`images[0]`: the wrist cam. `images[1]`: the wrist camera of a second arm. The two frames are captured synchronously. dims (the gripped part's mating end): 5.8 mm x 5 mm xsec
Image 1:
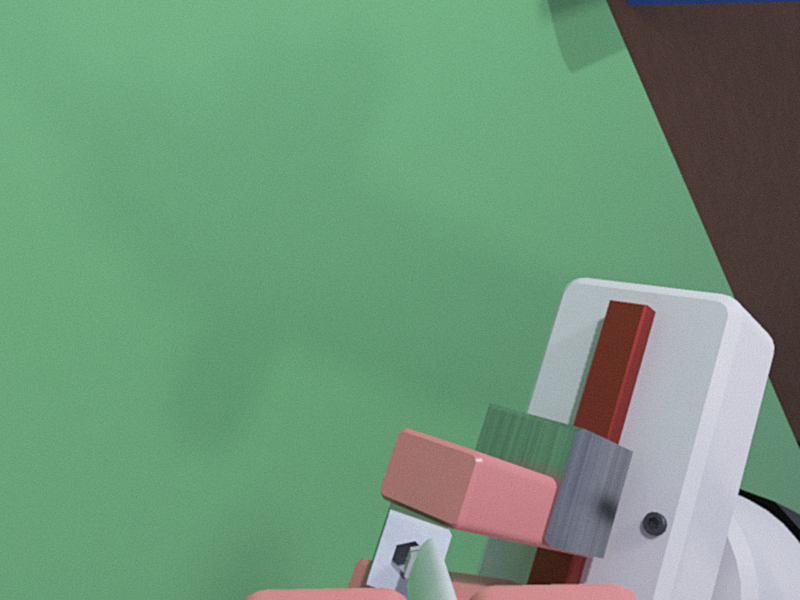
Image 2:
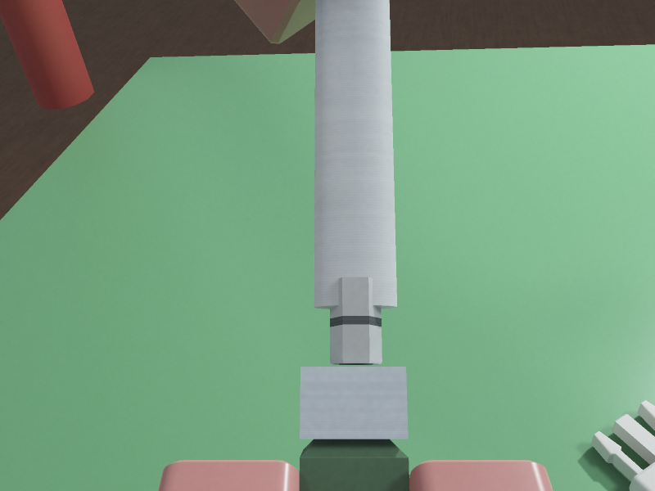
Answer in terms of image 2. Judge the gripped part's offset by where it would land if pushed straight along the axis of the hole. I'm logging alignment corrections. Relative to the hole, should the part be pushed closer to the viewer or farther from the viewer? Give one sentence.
It should be pushed farther from the viewer.
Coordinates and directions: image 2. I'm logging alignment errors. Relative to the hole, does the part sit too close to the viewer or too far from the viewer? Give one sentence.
It sits too close to the viewer.
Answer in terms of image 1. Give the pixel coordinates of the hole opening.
(409, 559)
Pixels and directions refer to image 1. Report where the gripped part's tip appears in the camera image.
(422, 561)
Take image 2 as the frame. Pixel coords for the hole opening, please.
(351, 368)
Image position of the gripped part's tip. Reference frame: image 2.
(356, 364)
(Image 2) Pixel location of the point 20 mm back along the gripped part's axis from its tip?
(354, 191)
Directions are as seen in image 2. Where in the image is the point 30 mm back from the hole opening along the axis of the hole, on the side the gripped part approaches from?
(349, 122)
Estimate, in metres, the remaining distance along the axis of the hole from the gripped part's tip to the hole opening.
0.000 m
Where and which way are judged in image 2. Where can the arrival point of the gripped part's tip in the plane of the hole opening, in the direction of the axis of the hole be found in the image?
(356, 368)
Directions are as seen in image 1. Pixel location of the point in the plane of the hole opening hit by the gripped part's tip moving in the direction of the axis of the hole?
(422, 561)
